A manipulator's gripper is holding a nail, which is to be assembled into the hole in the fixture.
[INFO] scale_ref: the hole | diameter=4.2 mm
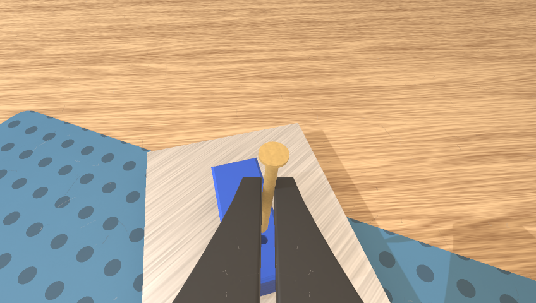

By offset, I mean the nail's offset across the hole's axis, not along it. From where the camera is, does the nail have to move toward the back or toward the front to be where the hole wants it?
front
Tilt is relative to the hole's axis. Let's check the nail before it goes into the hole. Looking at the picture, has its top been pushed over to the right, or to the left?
Right
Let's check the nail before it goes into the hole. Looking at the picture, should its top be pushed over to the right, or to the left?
Left
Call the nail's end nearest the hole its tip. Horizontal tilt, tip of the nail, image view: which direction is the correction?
Right
